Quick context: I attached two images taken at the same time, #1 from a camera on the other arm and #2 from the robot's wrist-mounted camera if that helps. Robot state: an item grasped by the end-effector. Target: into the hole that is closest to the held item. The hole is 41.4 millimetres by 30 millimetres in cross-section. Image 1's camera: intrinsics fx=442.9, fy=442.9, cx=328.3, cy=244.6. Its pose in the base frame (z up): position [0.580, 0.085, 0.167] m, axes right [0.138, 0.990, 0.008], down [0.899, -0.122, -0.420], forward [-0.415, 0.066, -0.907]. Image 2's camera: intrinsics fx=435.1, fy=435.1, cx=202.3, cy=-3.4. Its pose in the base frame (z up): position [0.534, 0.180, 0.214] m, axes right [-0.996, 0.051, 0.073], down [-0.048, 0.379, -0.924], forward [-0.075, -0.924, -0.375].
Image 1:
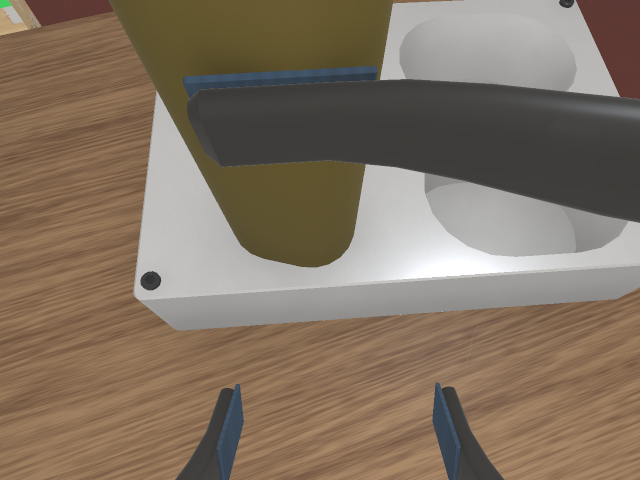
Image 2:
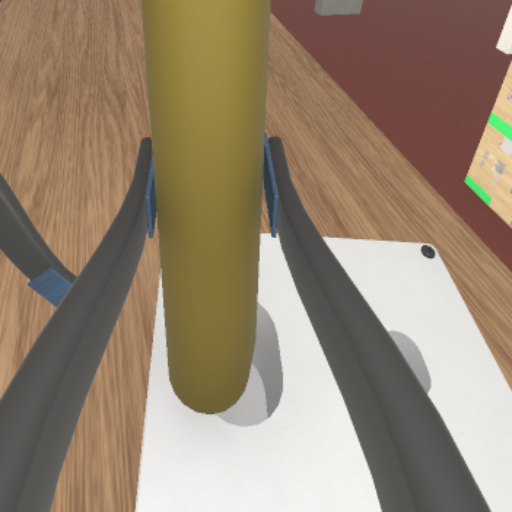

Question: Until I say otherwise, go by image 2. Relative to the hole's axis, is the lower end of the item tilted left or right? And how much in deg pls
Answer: 5° right
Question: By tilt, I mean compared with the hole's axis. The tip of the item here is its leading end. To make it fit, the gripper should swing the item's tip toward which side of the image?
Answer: Left
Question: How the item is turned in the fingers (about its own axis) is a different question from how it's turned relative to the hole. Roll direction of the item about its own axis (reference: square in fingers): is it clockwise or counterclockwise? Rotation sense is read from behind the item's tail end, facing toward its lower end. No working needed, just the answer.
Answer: Clockwise
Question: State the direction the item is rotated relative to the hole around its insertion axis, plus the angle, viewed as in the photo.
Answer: clockwise, 17°
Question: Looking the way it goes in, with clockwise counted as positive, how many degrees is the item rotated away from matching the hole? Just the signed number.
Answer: +17
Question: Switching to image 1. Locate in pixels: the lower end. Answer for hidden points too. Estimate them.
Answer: (293,223)
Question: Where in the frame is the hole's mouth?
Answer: (293,200)
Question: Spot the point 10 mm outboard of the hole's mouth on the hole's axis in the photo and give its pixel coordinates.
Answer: (291,184)
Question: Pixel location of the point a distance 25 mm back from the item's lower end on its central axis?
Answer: (287,187)
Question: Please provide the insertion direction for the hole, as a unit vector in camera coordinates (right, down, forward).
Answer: [-0.01, 0.42, 0.91]
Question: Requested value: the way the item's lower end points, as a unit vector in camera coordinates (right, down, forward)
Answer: [-0.01, 0.34, 0.94]
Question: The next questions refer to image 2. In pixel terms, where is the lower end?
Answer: (213,347)
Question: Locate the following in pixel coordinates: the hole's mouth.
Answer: (238,352)
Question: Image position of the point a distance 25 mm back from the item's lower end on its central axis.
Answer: (213,300)
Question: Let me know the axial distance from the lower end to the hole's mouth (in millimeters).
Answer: 1.4
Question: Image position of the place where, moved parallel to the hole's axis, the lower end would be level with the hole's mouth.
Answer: (213,349)
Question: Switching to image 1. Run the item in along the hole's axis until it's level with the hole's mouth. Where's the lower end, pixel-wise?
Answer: (293,225)
